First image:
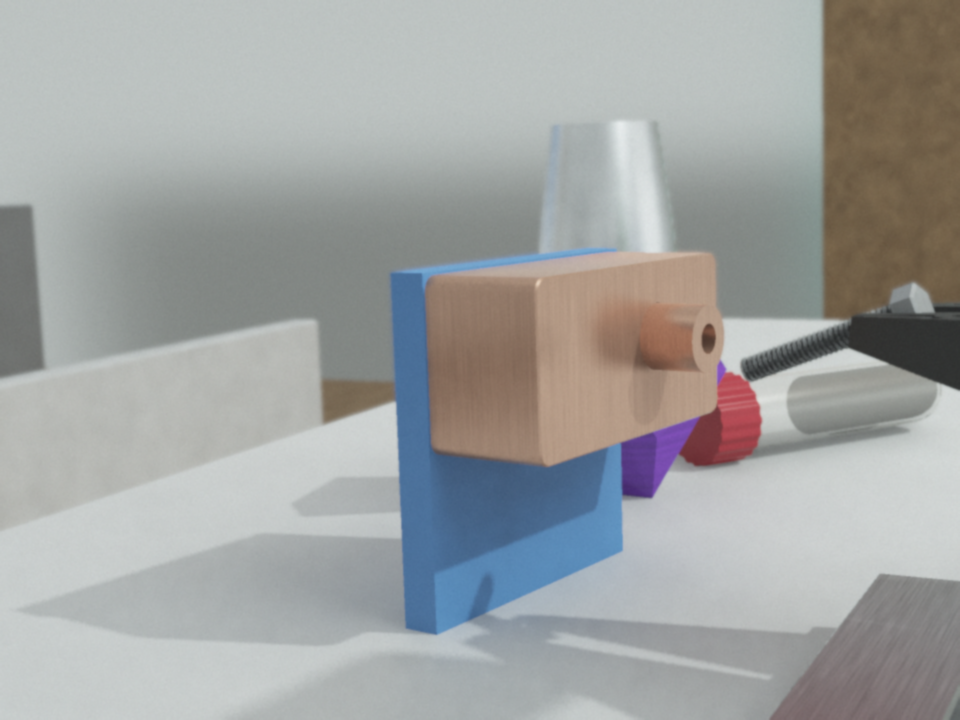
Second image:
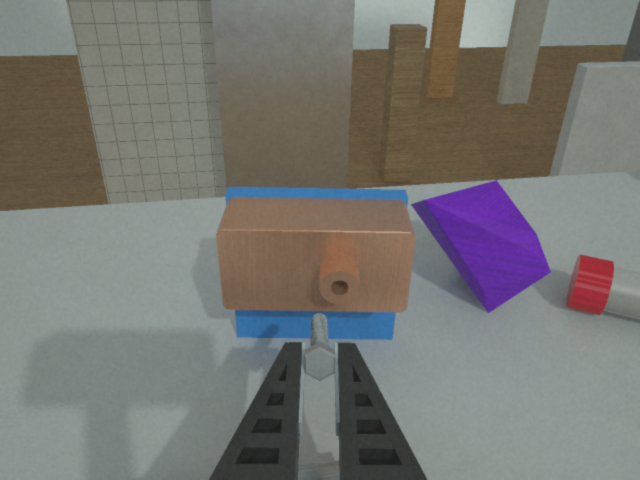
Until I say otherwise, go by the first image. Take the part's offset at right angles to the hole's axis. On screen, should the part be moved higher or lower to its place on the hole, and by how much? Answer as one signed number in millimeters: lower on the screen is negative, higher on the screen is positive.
+5.6 mm
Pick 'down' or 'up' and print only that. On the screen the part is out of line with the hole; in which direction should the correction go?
up
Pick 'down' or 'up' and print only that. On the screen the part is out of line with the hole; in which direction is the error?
down
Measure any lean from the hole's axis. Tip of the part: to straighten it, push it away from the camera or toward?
Toward
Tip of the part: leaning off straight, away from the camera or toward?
Away
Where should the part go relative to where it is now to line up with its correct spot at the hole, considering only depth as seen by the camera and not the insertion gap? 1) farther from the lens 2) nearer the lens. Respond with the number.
1
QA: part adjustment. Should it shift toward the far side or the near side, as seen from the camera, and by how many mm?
Far side, 5.8 mm
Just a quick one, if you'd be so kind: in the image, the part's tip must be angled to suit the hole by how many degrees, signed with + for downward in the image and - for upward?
-21°
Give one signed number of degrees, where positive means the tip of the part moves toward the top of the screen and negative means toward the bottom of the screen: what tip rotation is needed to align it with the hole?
21
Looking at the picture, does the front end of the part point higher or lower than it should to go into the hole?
lower
